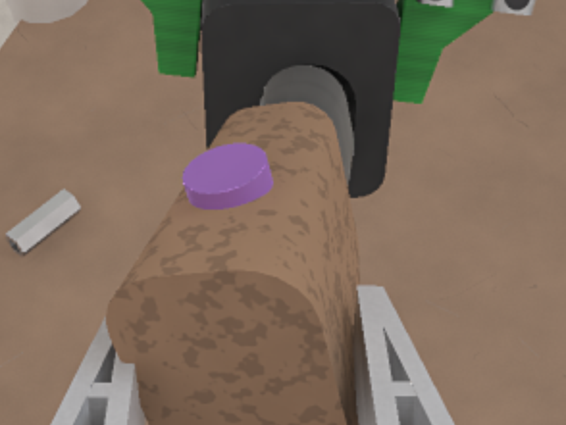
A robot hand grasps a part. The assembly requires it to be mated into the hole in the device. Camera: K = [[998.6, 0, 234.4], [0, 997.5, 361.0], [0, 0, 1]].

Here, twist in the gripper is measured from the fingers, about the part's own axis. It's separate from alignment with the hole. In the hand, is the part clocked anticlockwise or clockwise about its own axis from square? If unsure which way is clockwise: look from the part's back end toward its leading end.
anticlockwise
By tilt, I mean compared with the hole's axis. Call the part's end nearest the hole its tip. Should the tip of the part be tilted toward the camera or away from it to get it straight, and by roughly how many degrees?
Toward the camera, 2.6°
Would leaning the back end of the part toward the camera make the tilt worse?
Yes
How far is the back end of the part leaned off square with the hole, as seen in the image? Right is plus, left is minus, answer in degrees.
-9.1°
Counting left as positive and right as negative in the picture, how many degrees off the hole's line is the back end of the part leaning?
9.1°
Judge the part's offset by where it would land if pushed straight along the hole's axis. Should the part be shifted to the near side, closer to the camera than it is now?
No
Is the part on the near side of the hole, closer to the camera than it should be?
Yes
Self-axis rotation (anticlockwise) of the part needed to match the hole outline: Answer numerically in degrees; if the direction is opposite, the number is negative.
-13.2
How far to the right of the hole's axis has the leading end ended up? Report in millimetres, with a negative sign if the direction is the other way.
0.5
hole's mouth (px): (306, 126)
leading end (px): (309, 120)
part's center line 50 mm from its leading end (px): (270, 292)
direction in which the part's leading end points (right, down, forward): [0.17, -0.70, 0.70]
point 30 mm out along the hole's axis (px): (314, 225)
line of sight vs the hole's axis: 33.5°
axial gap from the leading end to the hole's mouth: 1.6 mm
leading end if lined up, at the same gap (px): (307, 131)
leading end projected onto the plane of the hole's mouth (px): (308, 115)
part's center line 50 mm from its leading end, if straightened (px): (323, 302)
